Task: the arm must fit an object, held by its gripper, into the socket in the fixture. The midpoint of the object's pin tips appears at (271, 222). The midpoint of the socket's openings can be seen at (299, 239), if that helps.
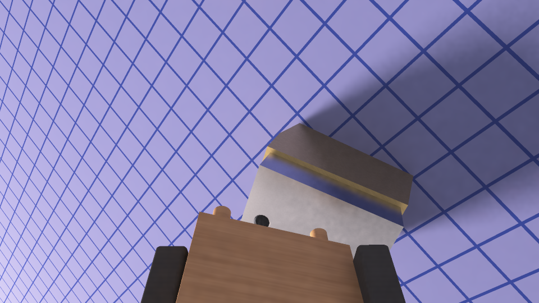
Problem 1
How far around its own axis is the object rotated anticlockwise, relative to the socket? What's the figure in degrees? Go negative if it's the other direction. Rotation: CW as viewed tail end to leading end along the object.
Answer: -1

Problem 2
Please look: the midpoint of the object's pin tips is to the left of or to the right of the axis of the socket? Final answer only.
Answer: Left

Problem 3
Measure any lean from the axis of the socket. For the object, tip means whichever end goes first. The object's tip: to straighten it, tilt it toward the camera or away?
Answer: Away, by 8°.

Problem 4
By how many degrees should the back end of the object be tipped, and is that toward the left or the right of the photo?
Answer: 20°, toward the left.

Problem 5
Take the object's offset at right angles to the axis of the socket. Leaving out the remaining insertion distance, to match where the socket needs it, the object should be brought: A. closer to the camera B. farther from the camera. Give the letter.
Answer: B

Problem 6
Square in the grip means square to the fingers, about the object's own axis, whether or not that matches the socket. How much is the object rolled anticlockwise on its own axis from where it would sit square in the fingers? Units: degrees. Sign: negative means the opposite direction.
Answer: -18
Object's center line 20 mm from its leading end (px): (271, 266)
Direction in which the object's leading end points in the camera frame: [0.01, -0.54, 0.84]
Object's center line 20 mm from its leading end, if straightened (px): (254, 254)
